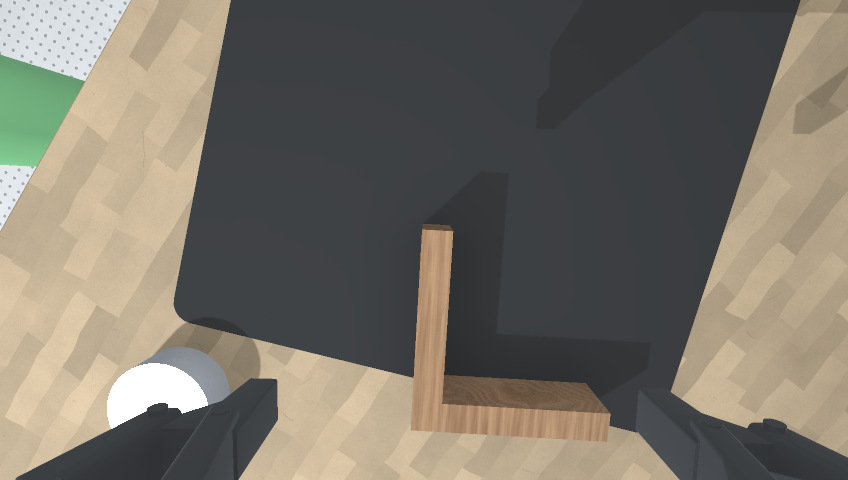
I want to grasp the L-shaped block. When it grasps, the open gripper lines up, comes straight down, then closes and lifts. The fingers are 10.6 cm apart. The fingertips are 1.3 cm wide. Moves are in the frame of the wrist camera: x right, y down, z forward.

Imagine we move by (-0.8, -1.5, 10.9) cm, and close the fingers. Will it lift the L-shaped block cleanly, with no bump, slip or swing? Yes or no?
Yes
